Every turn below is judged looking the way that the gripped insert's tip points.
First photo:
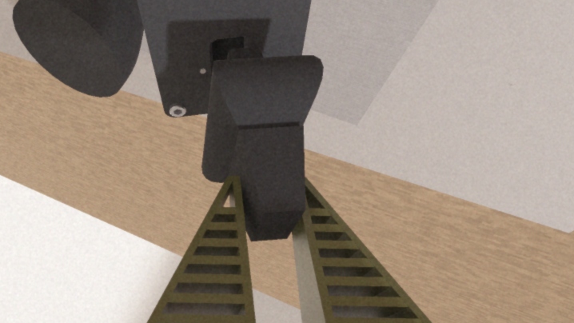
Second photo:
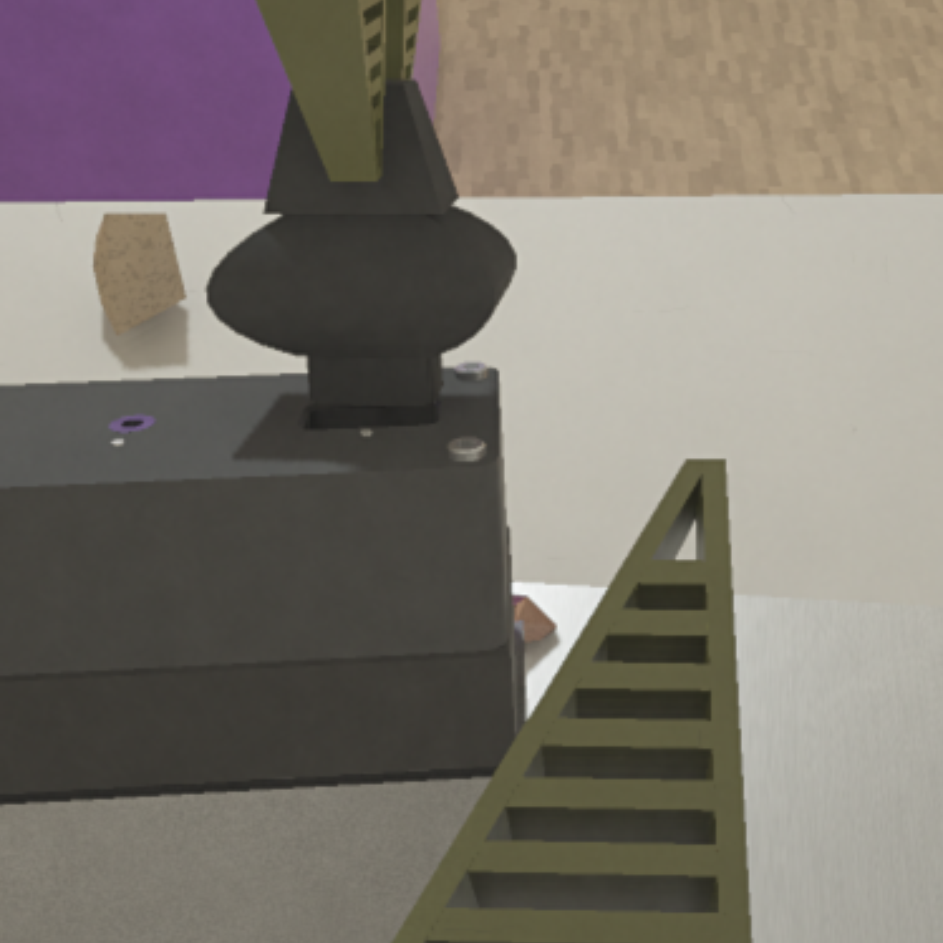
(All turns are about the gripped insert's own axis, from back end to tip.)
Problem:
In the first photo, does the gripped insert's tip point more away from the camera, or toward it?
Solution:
away
